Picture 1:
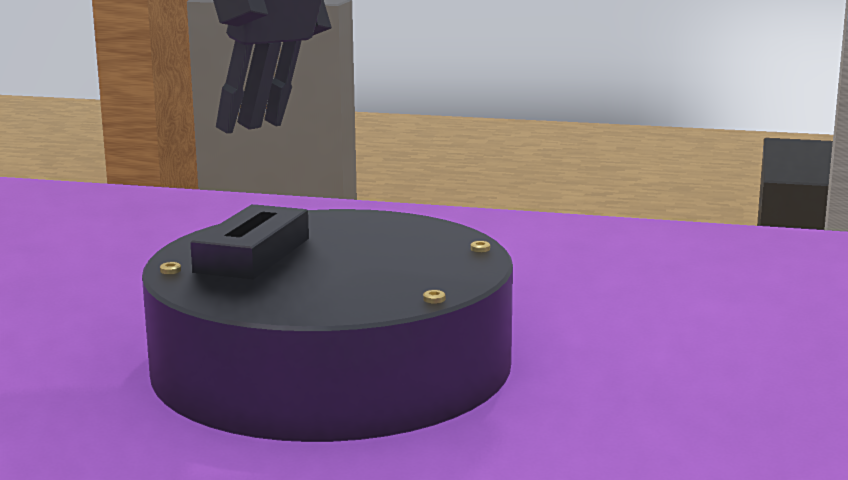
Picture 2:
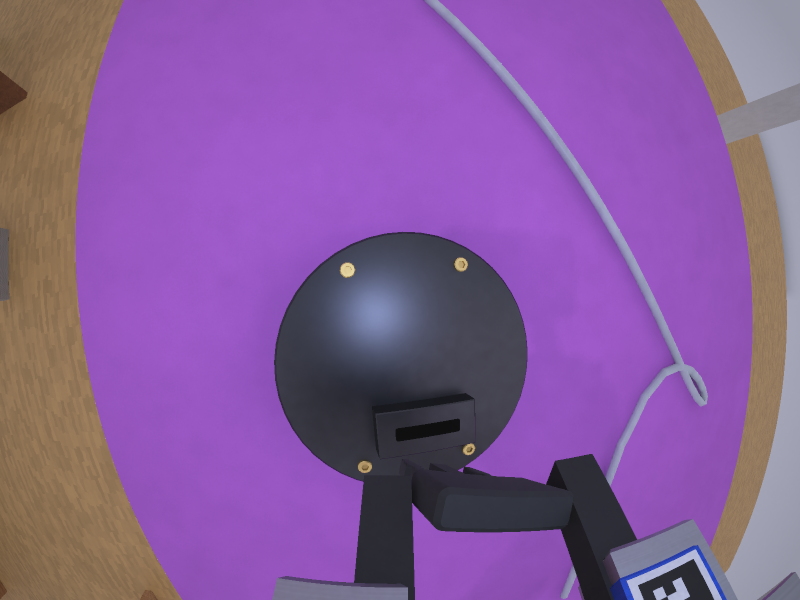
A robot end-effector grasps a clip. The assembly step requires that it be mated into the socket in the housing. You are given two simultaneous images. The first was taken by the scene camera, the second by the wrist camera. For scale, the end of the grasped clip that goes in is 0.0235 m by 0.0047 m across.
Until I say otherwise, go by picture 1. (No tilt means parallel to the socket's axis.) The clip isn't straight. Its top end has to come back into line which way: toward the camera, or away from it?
away
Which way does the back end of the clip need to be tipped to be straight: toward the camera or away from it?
The back end needs to be tipped away from the camera.
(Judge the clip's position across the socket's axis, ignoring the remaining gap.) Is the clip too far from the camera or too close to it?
Too far from the camera, by 6.1 mm.
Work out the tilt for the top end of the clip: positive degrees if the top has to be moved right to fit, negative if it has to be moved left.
-15°
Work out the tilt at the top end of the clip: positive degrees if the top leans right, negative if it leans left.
+15°
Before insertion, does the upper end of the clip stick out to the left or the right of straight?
right
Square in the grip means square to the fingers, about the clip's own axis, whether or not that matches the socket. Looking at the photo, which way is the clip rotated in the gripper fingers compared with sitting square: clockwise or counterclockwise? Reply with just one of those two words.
clockwise
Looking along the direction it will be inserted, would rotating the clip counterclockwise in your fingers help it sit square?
Yes
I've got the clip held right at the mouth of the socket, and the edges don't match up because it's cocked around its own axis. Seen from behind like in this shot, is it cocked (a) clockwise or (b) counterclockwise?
a
